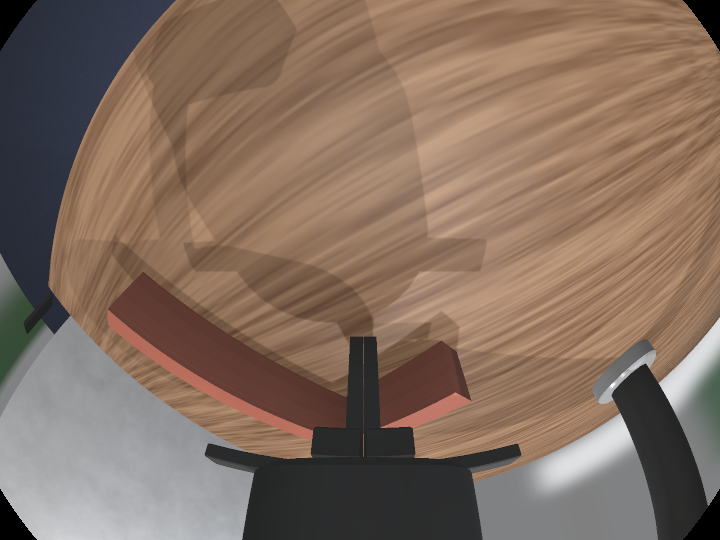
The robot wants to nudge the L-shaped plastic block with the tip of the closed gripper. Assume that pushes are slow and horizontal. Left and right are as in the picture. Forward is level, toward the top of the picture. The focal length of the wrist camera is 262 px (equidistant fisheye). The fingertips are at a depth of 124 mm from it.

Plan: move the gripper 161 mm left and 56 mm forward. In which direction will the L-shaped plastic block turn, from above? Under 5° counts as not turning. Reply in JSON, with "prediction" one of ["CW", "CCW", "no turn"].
{"prediction": "no turn"}

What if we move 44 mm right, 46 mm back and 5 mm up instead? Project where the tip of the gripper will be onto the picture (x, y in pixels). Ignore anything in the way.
(433, 399)

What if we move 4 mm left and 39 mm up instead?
(352, 421)
